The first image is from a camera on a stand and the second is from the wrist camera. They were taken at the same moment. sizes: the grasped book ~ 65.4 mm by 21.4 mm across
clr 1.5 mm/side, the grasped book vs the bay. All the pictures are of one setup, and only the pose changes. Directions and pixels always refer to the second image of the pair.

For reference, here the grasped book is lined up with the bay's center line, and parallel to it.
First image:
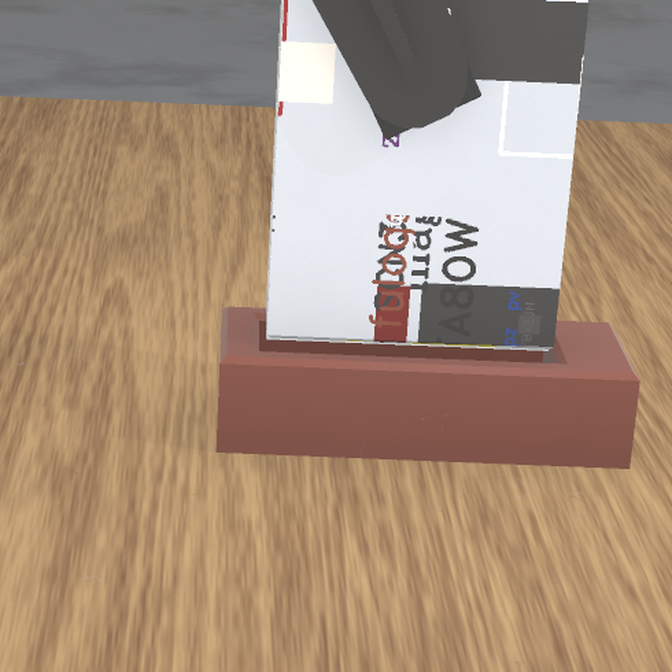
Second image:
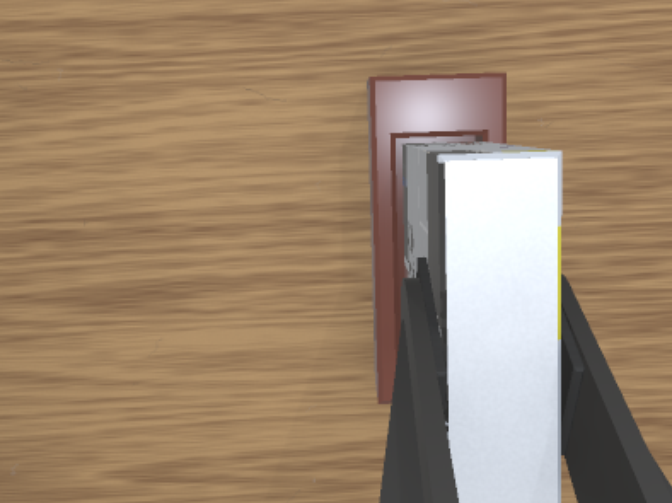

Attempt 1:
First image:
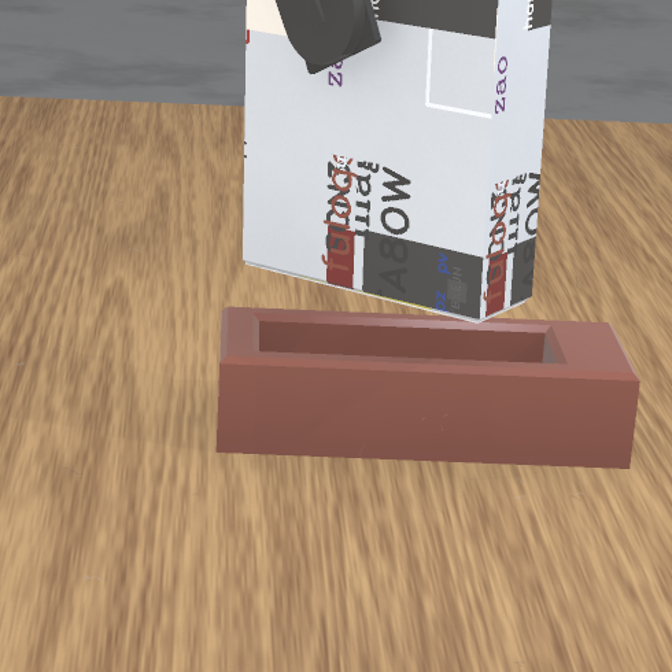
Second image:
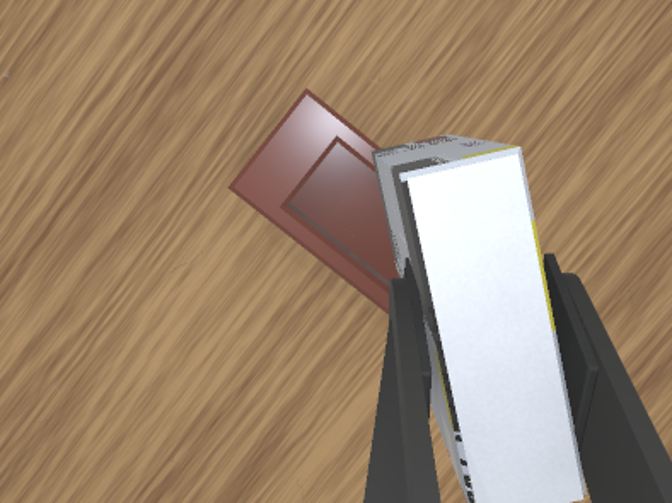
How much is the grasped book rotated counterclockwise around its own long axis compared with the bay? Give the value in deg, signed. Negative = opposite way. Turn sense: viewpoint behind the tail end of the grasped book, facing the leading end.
-39
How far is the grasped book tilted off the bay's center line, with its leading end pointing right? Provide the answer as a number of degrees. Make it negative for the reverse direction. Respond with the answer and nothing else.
-1
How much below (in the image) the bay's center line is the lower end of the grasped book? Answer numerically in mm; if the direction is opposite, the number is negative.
+0.6
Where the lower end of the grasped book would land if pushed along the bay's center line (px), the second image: (426, 247)
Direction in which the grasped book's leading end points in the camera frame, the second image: [-0.02, -0.13, 0.99]
